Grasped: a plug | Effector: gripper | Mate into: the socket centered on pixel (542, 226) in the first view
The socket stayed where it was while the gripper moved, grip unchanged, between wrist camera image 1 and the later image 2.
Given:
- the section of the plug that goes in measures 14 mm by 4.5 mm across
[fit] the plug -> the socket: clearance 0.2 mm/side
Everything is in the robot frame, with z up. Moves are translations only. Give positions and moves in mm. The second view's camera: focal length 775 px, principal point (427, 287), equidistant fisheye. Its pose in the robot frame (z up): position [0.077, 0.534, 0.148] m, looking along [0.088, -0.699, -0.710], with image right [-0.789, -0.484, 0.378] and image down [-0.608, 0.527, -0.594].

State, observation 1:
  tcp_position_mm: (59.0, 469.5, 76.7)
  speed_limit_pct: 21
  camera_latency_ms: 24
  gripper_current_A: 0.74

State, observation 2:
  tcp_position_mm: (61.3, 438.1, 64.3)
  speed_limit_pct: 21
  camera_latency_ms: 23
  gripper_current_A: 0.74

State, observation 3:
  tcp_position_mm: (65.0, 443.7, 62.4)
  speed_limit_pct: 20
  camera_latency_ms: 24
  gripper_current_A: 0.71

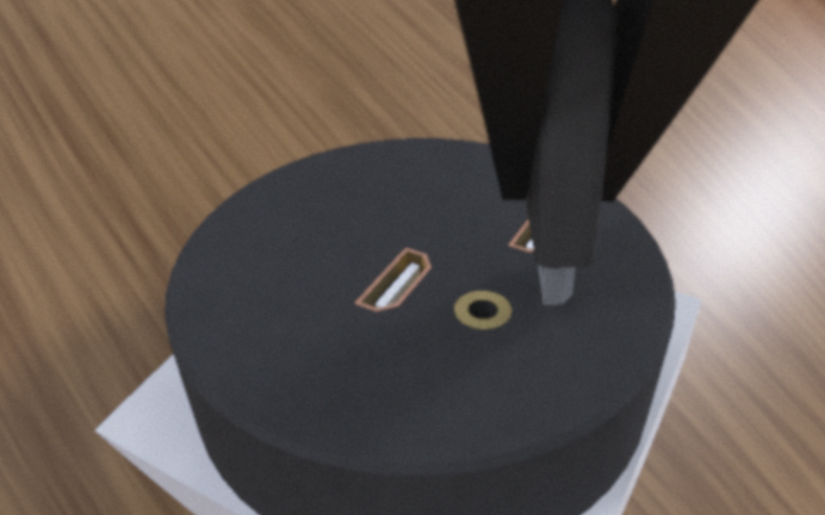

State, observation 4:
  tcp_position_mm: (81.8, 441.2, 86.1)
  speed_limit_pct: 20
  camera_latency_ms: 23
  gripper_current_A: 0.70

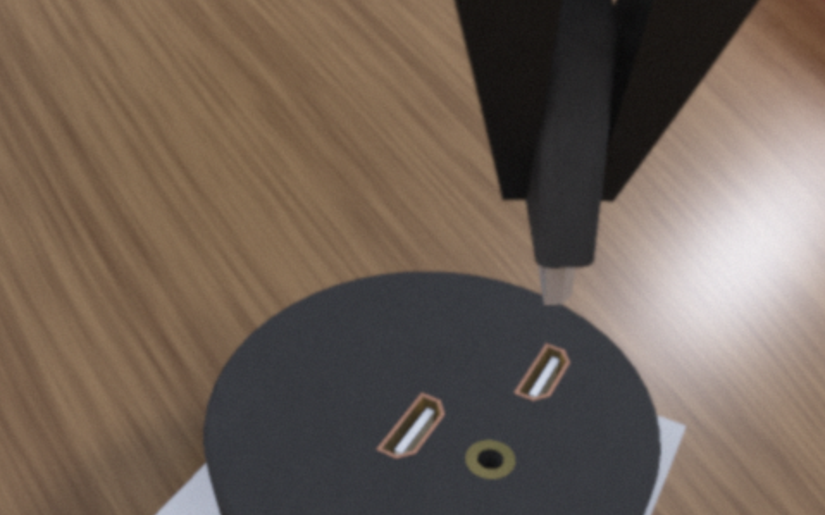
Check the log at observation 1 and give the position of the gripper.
(59.0, 469.5, 76.7)
